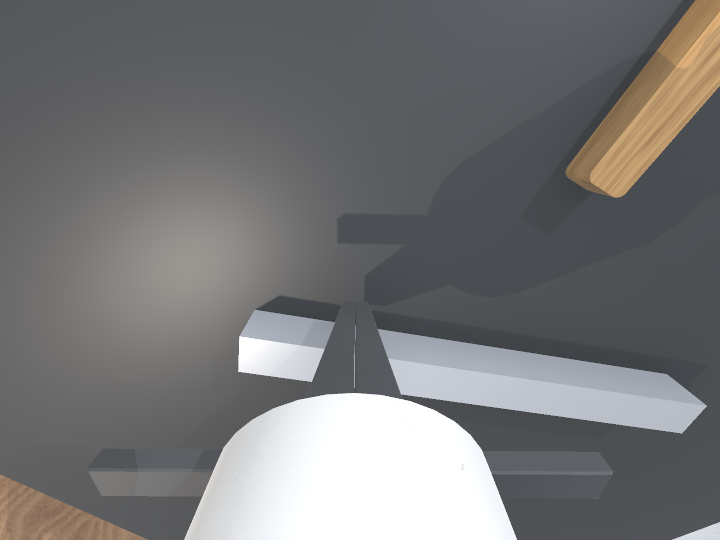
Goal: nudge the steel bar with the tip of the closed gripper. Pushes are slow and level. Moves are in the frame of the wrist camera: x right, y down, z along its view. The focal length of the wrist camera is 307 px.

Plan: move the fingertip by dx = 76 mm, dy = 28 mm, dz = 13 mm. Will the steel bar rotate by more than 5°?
No

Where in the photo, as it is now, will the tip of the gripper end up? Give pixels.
[501, 366]

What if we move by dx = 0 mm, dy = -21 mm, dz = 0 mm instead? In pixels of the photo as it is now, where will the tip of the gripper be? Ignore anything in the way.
[355, 272]

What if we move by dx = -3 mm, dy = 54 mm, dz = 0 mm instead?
[348, 428]

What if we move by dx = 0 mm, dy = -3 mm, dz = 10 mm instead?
[356, 308]

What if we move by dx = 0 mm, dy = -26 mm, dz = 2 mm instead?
[355, 262]
